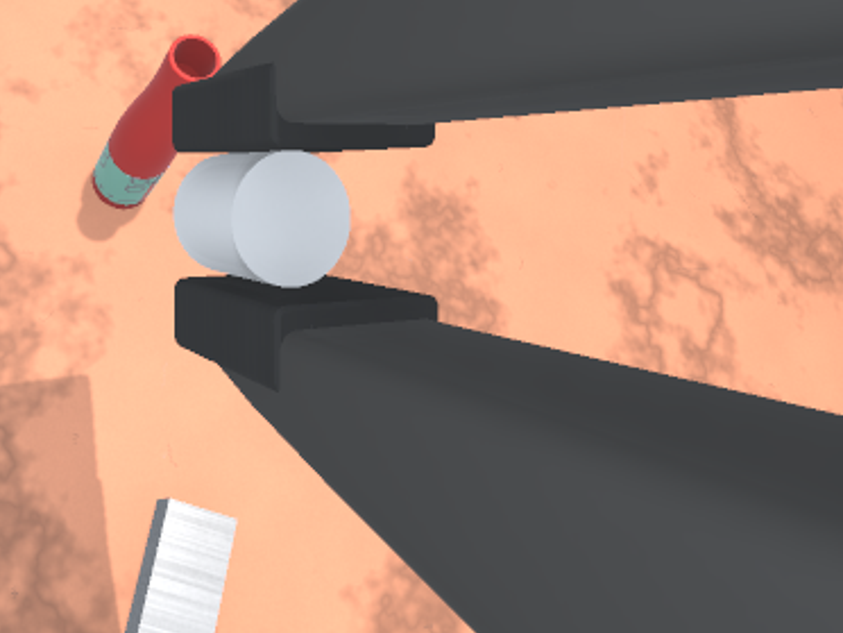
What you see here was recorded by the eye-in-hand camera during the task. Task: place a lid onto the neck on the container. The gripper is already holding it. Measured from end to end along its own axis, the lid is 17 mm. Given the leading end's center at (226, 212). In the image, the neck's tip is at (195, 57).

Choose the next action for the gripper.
Tilt the lid's top 8° to the left and 20° toward the top of the picture, pivoting on its leading end. Move the lid 6.7 mm to the right and 43.6 mm toward the top of the picture. Then push it straight on.
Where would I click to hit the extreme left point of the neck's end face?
(168, 54)
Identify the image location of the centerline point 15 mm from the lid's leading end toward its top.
(282, 217)
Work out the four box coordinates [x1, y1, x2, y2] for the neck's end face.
[169, 34, 221, 82]
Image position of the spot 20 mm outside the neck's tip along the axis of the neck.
(228, 2)
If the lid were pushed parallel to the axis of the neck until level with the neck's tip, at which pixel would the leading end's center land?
(162, 275)
